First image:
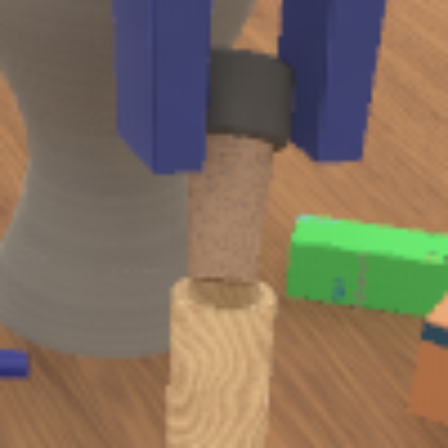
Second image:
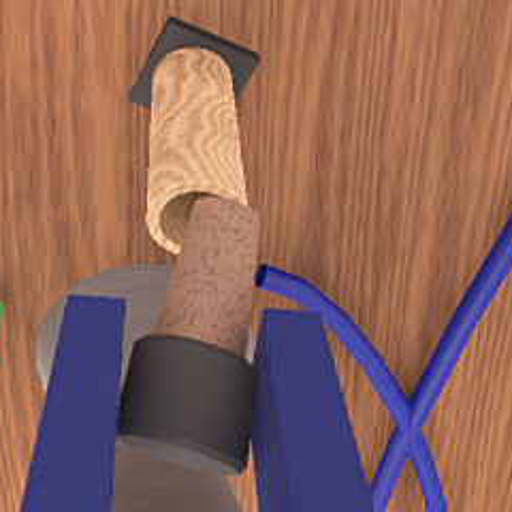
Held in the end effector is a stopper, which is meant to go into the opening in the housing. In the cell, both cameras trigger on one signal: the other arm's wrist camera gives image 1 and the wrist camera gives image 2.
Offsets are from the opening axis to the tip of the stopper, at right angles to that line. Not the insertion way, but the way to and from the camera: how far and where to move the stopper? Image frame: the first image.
10.3 mm farther from the camera
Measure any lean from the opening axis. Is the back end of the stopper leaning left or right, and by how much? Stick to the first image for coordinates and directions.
Right, 1.6°
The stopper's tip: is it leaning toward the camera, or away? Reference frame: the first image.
toward
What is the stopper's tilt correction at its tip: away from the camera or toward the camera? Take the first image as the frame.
The tip needs 27.4° away from the camera.
